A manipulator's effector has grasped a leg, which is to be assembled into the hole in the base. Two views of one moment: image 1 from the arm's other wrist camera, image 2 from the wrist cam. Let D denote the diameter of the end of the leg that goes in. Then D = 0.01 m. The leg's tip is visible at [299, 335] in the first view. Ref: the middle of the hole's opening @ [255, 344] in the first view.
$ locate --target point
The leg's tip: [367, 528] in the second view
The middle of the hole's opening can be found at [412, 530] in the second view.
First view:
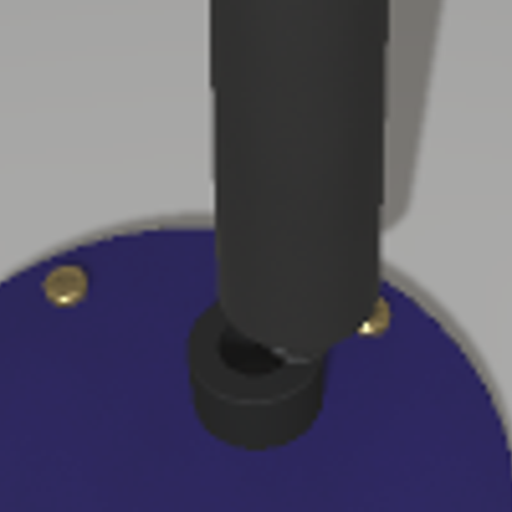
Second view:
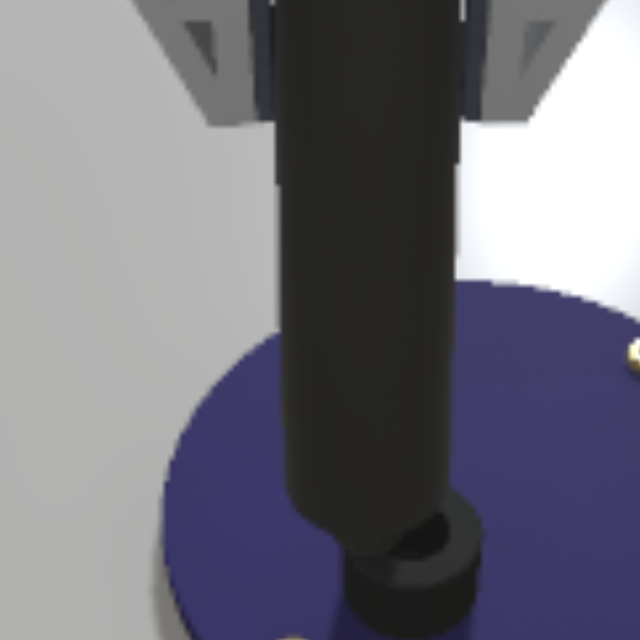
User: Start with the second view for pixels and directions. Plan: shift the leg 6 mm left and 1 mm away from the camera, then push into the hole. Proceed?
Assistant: Not yet. That move goes the wrong way. Shift the leg 6 mm right and 1 mm away from the camera. Then guide it straight in.
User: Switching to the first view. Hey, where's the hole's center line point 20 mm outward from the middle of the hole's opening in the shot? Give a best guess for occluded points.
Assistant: [250, 255]
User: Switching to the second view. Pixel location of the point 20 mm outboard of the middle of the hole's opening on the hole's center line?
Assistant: [415, 432]
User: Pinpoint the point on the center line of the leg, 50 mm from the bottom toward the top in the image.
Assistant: [367, 246]
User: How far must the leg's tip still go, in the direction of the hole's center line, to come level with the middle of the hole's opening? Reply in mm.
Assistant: 1 mm
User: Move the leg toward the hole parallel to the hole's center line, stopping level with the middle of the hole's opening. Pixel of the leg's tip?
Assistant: [367, 534]
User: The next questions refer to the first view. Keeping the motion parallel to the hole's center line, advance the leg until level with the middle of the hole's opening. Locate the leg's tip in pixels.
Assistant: [299, 340]
